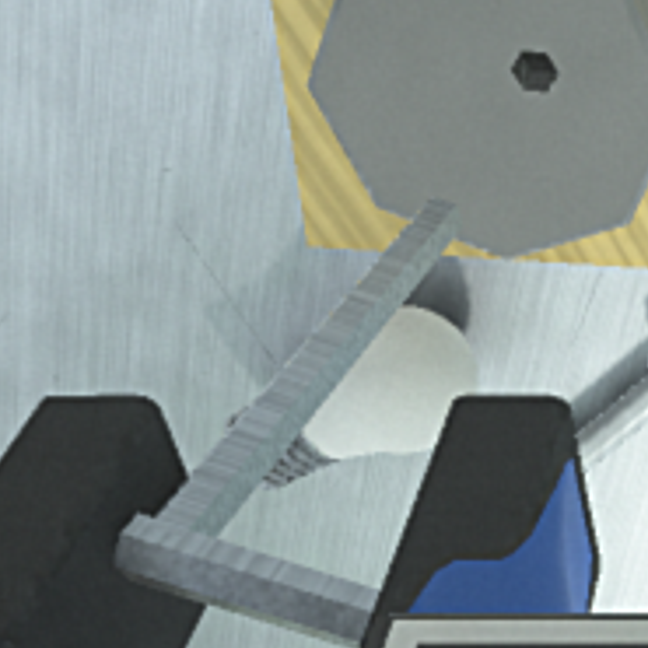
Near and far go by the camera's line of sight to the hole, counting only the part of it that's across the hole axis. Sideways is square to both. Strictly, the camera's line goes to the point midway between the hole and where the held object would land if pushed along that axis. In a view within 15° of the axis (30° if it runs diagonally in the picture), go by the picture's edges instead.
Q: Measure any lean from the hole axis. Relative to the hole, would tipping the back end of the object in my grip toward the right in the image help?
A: Yes

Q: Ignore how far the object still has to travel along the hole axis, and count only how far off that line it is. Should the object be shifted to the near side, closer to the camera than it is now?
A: Yes

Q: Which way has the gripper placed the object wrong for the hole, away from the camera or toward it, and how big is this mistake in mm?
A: Away from the camera, 7 mm.

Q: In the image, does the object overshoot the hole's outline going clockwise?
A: Yes.

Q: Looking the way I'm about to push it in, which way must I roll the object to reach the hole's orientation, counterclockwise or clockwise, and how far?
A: Counterclockwise, 14°.

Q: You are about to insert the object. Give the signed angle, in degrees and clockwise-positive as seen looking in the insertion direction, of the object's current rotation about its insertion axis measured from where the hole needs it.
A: +14°

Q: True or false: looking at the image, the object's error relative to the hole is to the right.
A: False
